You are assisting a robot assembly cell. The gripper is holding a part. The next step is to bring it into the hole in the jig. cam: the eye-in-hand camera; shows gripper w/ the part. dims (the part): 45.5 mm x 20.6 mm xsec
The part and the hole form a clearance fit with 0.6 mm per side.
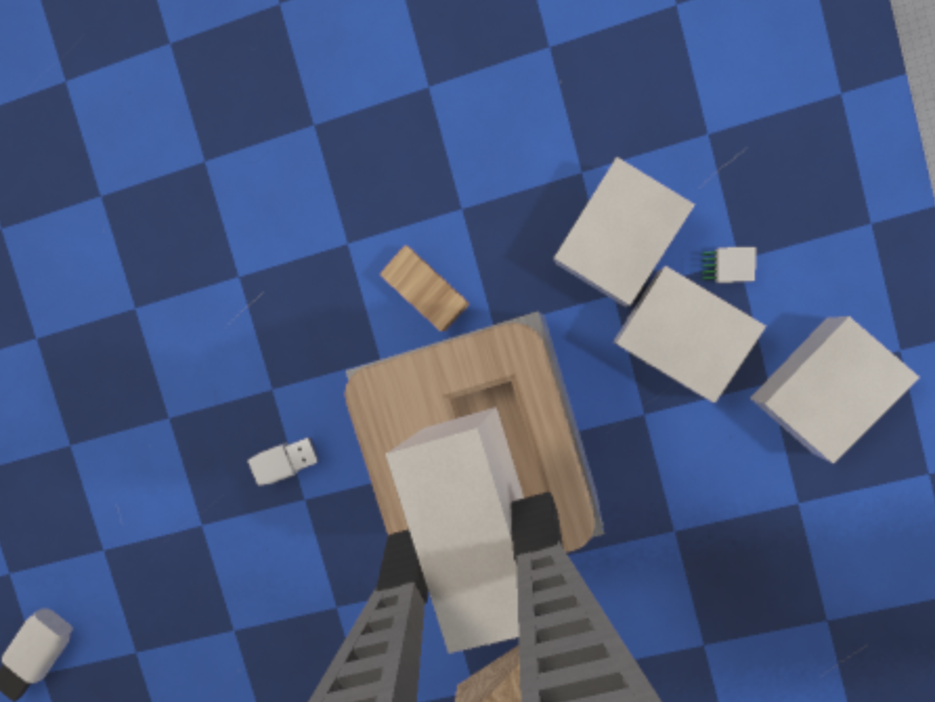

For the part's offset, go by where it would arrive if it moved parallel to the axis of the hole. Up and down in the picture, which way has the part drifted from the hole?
Down
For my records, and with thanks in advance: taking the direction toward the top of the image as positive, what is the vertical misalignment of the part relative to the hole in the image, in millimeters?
-2.7 mm
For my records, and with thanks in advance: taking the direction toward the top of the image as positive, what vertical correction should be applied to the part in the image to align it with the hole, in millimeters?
+2.7 mm
